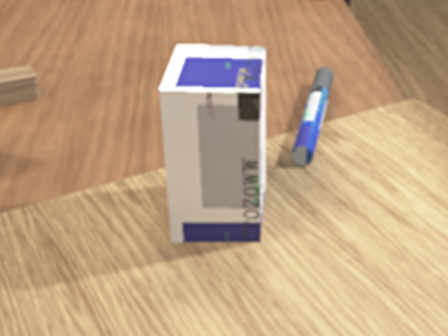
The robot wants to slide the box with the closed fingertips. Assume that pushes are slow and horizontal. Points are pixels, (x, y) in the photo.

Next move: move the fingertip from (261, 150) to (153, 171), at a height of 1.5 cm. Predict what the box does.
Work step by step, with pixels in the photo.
In the photo, it goes mostly left.
The center of mass is at (218, 143). Projected to the push's height, it's at (220, 191).
The push's line passes above the center of mass.
Pushing left, above the center of mass, turns it counterclockwise.
Answer: It slides, and turns counterclockwise by about 15° (seen from above).
